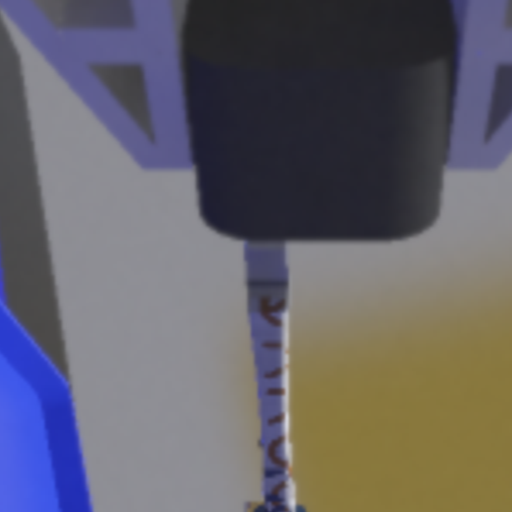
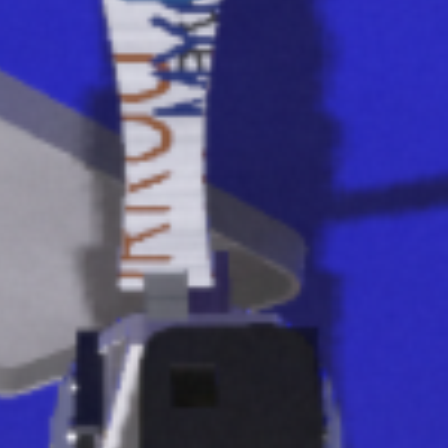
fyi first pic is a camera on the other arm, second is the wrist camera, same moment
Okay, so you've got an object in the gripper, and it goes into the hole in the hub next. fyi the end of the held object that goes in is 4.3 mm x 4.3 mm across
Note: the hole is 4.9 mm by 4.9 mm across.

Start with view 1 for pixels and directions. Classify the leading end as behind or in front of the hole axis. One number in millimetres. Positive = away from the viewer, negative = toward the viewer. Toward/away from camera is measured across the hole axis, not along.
3
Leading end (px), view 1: [266, 236]
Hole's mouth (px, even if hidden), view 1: [294, 151]
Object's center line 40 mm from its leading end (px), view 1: [277, 484]
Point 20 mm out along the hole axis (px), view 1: [297, 314]
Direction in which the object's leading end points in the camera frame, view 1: [0.00, -0.67, -0.74]
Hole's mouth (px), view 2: [193, 386]
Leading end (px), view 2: [166, 303]
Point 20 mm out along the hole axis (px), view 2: [195, 286]
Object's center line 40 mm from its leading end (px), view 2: [162, 44]
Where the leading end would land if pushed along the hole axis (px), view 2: [166, 361]
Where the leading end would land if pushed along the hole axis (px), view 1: [261, 133]
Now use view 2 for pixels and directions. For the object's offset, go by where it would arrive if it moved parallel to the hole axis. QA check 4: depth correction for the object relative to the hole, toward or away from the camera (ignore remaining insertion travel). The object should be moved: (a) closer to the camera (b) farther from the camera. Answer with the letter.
a
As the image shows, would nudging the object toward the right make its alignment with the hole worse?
No
